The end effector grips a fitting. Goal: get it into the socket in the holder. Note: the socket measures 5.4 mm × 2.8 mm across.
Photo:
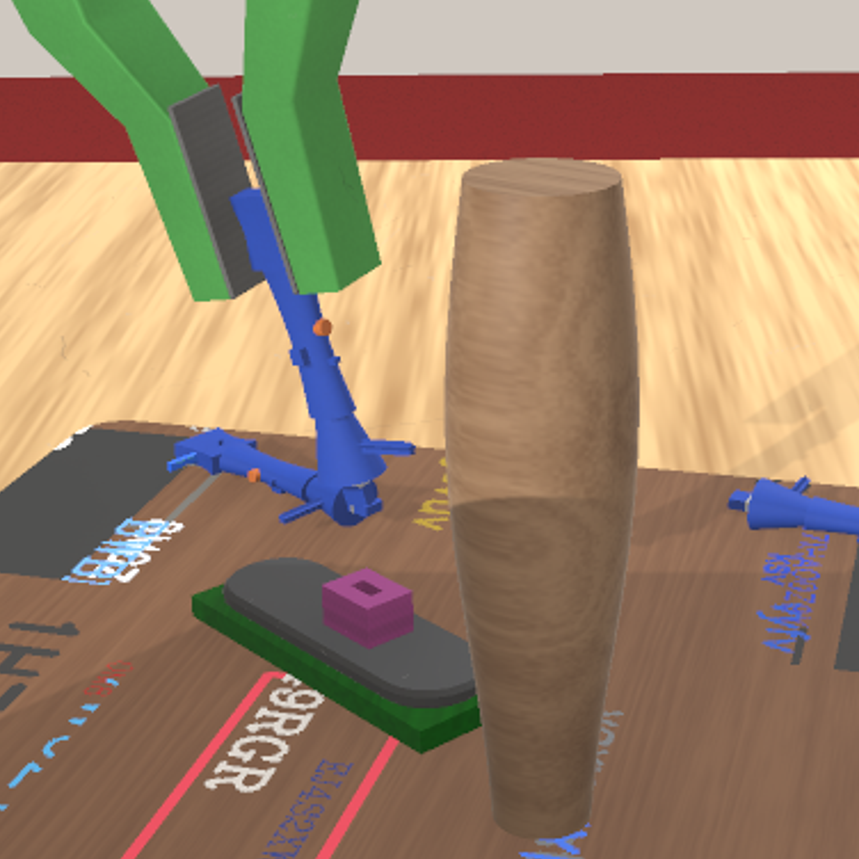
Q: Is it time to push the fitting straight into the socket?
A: Not yet. Swing the fitting's top 14 degrees to the right, pivoting on its leading end. Turn it 9 degrees clockwise, as seen from its top. Shift the fitting 5.7 mm further from the camera. Then push it straight in.

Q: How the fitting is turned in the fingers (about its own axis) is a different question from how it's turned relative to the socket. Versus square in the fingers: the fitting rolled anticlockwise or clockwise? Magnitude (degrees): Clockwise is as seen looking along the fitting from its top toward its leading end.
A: Unclear from this view: probably between 38 degrees clockwise and 1 degree clockwise. I'd look again from closer, or from another side.
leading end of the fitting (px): [361, 502]
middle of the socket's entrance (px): [366, 588]
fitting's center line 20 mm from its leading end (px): [325, 390]
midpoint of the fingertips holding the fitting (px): [286, 282]
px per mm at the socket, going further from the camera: 2.7
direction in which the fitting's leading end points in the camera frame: [0.26, 0.90, 0.35]
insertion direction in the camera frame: [0.01, 0.93, 0.37]
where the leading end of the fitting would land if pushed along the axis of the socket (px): [365, 603]
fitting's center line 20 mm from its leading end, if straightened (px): [357, 386]
